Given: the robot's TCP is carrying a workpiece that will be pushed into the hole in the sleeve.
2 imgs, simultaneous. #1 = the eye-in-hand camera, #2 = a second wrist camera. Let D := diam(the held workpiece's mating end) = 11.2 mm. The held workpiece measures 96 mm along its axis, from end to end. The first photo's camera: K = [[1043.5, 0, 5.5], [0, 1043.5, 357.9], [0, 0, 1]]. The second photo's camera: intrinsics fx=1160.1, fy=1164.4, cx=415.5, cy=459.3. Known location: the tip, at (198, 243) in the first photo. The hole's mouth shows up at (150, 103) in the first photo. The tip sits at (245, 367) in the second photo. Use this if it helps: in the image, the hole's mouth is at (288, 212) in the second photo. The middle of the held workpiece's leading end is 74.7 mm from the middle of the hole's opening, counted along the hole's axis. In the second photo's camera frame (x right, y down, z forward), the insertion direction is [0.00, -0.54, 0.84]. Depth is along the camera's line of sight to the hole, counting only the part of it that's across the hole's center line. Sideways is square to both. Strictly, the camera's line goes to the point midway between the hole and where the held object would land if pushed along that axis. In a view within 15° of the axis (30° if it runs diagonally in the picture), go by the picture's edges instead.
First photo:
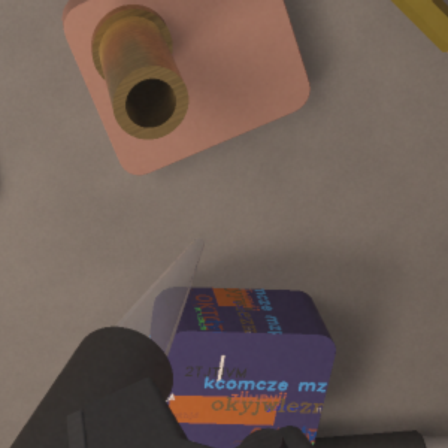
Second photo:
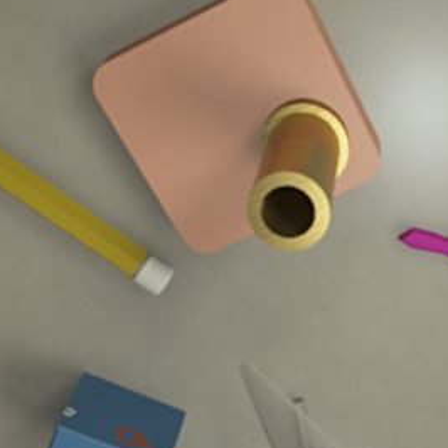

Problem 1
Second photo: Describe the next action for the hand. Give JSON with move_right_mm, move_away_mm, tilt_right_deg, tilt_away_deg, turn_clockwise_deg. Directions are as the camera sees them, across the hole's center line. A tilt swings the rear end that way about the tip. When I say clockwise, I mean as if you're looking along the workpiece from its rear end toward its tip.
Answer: {"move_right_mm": 0.6, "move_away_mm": 0.8, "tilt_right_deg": -22, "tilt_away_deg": 9, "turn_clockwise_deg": 0}
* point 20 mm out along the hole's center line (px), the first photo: (160, 132)
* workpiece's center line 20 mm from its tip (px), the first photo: (168, 294)
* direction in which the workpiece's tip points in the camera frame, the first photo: [0.40, -0.52, 0.76]
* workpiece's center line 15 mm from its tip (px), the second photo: (272, 406)
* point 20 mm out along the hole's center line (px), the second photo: (279, 247)
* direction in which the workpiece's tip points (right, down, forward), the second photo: [-0.40, -0.48, 0.78]
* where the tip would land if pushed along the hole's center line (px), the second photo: (286, 208)
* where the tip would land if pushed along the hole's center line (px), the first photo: (151, 107)
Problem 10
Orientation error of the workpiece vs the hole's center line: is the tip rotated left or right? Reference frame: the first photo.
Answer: right
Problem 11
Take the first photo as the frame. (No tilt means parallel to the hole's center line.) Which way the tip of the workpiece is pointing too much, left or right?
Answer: It points too much to the right.
